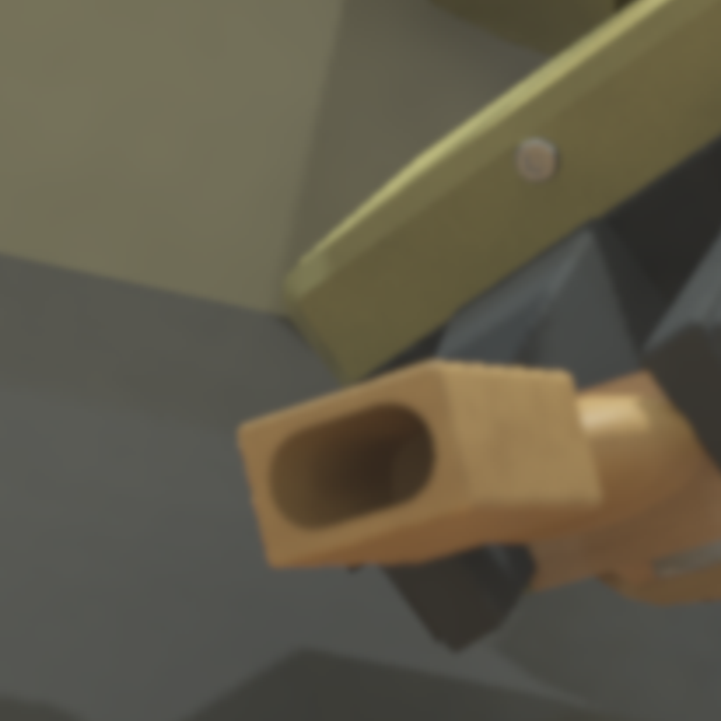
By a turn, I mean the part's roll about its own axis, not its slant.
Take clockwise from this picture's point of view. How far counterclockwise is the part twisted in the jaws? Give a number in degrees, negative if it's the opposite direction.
-14
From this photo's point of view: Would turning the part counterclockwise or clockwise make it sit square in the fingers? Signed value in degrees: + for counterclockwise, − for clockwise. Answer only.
14
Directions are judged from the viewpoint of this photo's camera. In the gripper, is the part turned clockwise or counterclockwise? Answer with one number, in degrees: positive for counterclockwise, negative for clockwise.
-14
